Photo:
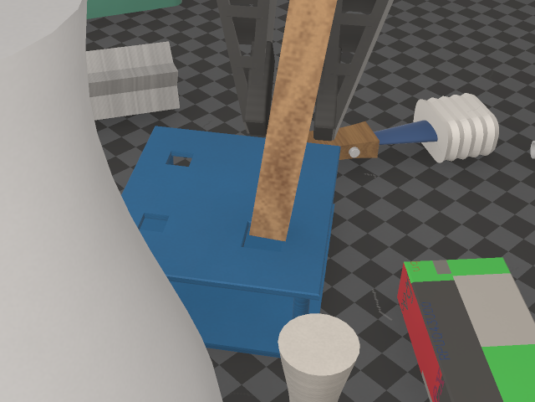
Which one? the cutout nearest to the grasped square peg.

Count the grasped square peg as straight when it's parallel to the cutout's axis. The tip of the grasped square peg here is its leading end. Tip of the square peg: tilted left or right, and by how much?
Left by 6.5°
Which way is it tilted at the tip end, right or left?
left
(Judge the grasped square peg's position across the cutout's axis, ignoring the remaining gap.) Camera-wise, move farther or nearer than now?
Nearer
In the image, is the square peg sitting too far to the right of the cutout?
Yes
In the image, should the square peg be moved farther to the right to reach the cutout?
No
